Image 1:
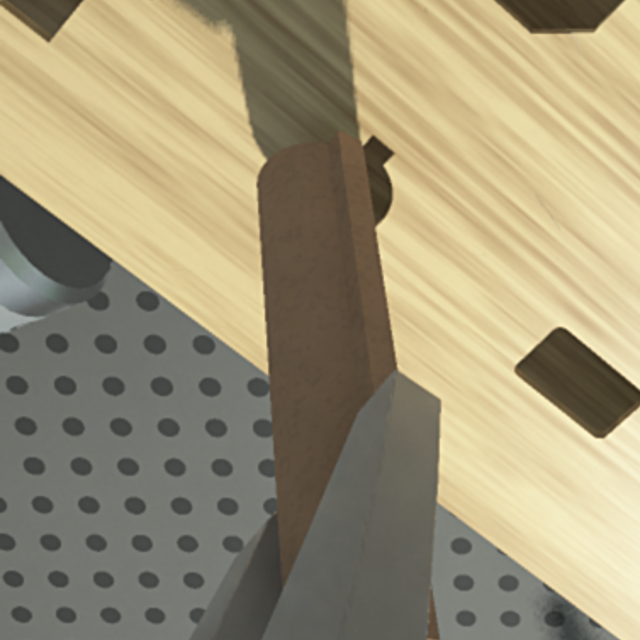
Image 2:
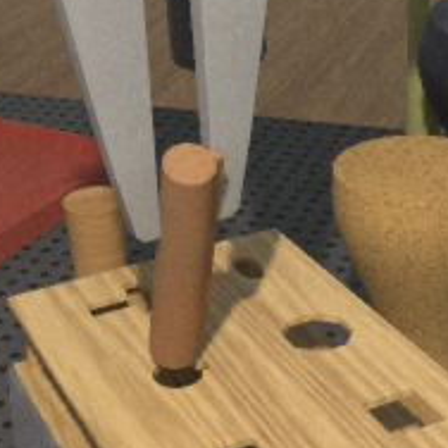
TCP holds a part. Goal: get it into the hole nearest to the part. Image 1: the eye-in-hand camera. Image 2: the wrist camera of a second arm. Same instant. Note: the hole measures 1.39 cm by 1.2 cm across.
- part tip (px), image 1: [311, 178]
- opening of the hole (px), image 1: [341, 189]
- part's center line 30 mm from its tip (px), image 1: [333, 379]
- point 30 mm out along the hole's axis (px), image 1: [267, 310]
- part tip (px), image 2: [172, 348]
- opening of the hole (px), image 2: [177, 373]
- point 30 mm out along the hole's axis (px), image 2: [168, 254]
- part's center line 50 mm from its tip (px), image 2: [185, 204]
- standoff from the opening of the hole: 4.2 mm
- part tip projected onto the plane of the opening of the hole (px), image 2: [174, 365]
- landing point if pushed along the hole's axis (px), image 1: [320, 165]
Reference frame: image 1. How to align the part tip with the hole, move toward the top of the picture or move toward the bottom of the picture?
down
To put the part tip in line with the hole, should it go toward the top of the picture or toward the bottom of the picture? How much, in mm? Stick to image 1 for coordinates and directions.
down, 3.0 mm
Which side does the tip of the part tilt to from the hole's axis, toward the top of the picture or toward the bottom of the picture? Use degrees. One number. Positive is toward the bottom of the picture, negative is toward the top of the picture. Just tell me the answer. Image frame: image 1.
-19
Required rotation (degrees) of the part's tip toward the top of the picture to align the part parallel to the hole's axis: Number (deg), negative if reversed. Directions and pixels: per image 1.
-19
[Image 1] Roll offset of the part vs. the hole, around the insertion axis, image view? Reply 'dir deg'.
ccw 5
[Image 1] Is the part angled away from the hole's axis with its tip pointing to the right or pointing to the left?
left
